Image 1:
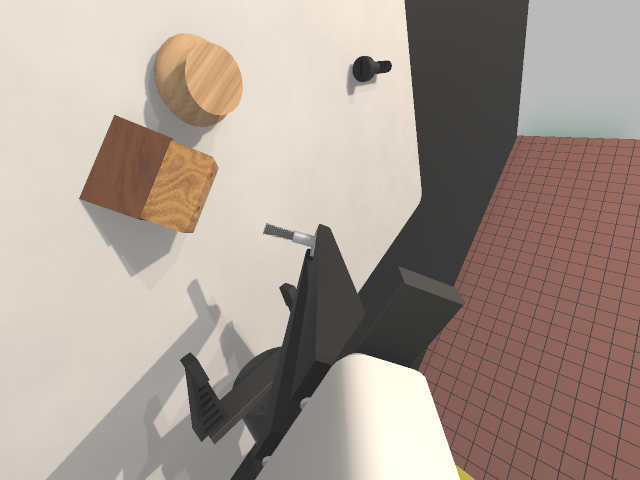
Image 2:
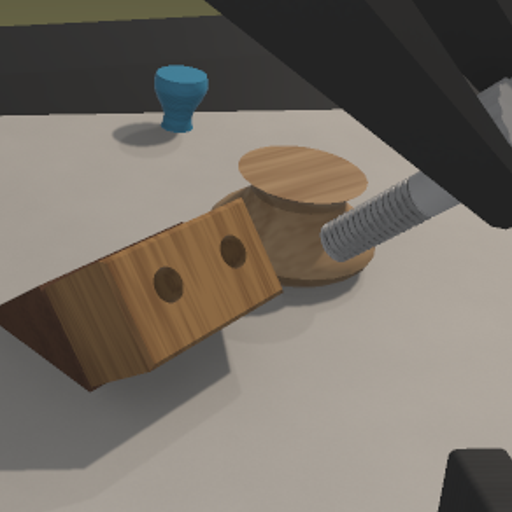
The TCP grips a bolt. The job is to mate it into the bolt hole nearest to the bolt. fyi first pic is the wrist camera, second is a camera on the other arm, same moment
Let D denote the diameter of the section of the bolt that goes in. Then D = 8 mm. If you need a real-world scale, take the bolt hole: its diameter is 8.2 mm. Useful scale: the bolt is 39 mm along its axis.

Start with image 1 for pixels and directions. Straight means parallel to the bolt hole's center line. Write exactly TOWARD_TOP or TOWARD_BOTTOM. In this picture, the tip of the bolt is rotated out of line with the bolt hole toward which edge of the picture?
TOWARD_BOTTOM
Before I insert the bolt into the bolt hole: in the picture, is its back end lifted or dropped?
Lifted
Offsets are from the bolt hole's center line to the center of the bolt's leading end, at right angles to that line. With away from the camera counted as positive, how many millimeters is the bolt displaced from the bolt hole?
5 mm
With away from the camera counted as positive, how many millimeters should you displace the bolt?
-5 mm
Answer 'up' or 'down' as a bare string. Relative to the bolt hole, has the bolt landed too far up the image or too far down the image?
up
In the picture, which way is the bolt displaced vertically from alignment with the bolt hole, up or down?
Up
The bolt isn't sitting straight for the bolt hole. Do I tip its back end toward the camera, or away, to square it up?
Away
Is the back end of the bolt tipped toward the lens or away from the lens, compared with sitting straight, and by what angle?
Toward the lens, 6°
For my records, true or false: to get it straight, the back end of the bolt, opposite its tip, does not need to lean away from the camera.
False
